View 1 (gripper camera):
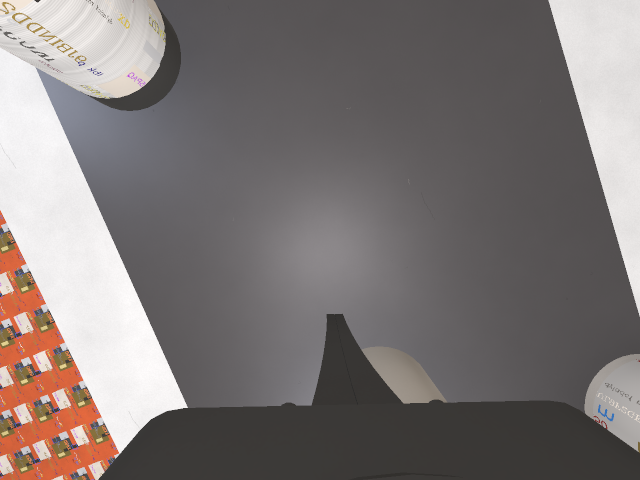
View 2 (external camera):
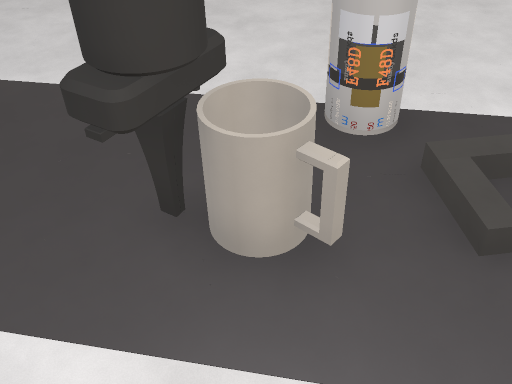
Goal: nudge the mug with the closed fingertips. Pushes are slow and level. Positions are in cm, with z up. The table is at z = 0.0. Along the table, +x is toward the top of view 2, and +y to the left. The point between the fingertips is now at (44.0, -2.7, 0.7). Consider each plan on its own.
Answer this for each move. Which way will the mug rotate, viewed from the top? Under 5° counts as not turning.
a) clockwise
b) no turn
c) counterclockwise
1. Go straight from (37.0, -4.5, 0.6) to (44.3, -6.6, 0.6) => a
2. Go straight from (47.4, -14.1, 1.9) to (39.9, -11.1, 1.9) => a
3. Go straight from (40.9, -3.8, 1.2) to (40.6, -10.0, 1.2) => c
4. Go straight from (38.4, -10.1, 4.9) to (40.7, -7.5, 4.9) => a
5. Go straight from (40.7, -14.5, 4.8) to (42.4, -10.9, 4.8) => b
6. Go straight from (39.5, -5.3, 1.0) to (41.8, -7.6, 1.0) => b
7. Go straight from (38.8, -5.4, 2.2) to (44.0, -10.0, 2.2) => b
